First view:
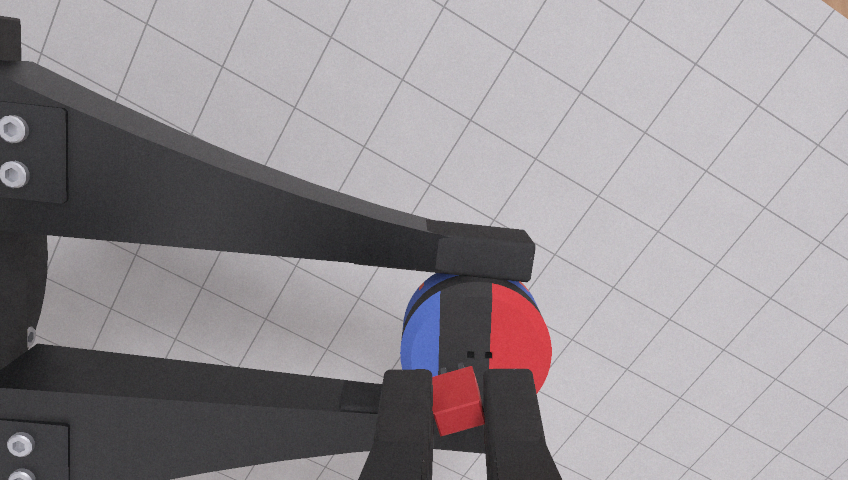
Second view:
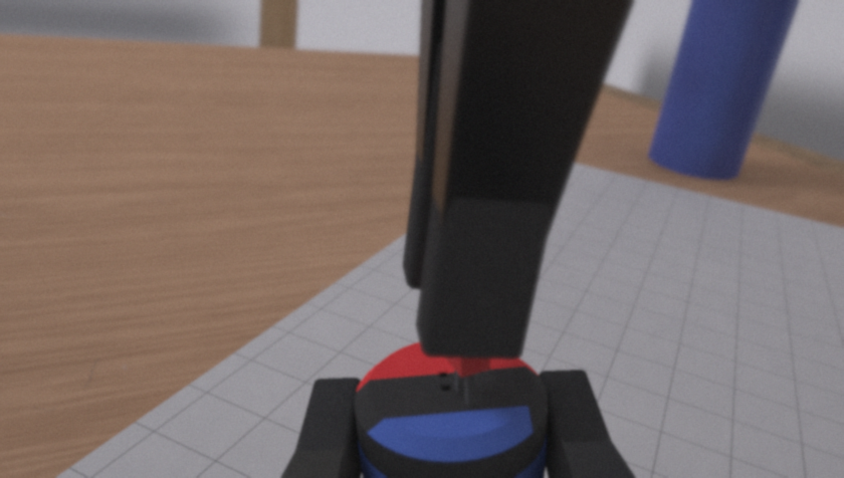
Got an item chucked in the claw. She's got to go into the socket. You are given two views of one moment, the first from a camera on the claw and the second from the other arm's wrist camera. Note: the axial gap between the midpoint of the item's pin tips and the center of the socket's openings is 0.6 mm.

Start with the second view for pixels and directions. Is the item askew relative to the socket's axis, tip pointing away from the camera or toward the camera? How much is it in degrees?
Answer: toward, 2 degrees
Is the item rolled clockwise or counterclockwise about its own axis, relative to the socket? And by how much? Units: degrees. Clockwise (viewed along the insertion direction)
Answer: counterclockwise, 18 degrees
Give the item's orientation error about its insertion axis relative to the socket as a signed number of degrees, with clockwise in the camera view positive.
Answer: -18°
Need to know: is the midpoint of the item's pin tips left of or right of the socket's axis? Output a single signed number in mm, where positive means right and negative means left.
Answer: 2.9
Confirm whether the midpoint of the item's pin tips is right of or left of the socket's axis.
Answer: right
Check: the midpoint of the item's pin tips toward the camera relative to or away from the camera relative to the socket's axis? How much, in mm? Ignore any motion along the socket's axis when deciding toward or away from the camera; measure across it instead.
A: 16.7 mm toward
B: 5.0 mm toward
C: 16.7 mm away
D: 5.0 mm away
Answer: B
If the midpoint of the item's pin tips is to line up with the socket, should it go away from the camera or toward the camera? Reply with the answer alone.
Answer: away
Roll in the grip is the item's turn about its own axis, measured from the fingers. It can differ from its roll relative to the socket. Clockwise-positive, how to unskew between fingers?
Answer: +15°
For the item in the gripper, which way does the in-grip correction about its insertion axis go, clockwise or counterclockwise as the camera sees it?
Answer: clockwise
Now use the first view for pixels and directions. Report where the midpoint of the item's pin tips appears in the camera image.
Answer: (452, 367)
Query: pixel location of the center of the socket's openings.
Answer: (479, 355)
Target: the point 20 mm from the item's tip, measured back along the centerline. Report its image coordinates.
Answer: (459, 418)
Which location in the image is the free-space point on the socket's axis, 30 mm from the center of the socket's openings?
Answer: (493, 434)
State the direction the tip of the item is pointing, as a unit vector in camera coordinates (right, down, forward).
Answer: [-0.02, -0.24, 0.97]
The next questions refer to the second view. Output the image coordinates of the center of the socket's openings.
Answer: (444, 380)
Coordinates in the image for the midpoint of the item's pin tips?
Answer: (464, 396)
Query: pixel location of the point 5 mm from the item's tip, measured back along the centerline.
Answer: (463, 368)
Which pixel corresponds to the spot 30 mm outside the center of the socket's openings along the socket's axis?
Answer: (437, 199)
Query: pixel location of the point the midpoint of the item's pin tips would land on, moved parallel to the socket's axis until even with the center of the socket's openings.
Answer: (464, 399)
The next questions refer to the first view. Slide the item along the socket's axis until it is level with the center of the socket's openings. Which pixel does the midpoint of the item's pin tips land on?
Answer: (452, 366)
